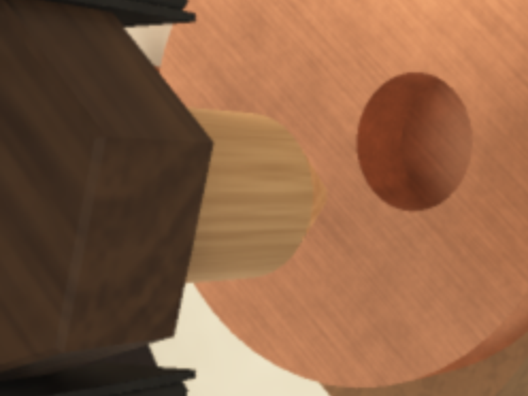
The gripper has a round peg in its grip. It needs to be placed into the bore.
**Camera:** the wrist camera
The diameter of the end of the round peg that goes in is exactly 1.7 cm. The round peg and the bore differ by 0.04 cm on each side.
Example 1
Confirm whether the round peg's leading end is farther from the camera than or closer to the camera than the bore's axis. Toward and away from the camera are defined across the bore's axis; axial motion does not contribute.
closer
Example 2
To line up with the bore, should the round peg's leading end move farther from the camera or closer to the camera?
farther
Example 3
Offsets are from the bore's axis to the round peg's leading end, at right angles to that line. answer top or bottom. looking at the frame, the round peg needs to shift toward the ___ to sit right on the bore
top
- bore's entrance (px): [413, 141]
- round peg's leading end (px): [314, 195]
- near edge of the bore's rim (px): [472, 143]
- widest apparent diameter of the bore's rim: 139 px
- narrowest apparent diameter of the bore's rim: 115 px
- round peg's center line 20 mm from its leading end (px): [171, 195]
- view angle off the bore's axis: 35.9°
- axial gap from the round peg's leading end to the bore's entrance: 20.0 mm
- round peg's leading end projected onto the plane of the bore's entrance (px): [421, 195]
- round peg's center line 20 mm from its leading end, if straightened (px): [171, 195]
